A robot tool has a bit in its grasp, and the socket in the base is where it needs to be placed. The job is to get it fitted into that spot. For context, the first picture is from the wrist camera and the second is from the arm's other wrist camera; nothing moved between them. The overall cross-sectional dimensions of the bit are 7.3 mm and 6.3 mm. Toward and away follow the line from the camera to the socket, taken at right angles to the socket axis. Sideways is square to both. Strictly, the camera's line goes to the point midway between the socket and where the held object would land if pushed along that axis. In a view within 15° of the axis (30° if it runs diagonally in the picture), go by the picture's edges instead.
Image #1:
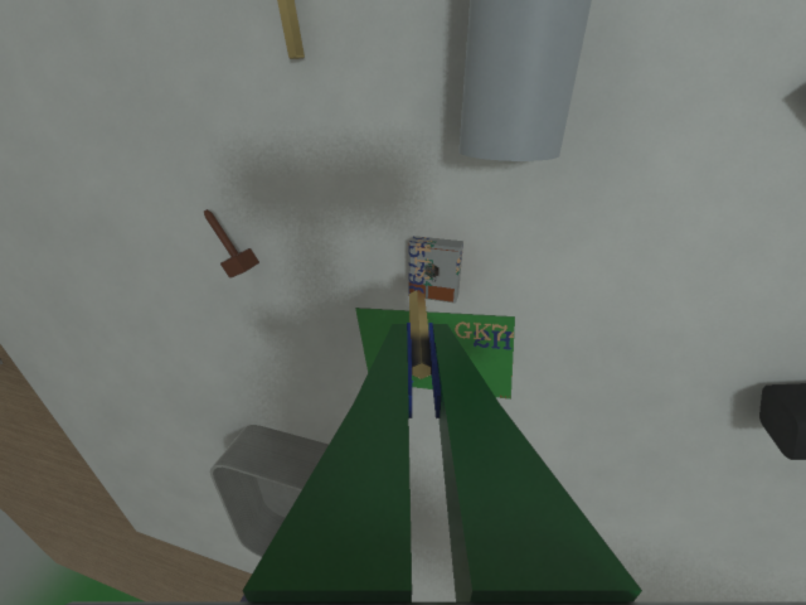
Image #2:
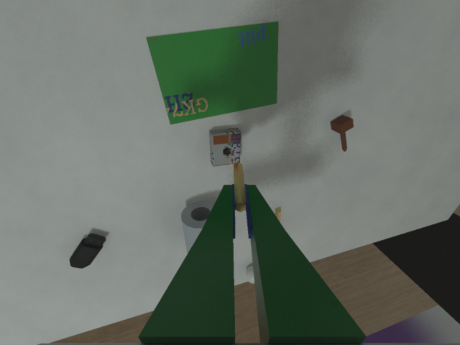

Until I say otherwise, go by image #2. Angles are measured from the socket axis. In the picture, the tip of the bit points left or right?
right
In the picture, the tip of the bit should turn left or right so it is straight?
left
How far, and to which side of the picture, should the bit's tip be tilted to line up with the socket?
14° to the left
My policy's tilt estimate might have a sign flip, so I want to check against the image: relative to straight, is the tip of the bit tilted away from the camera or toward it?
The tip is tilted away from the camera.
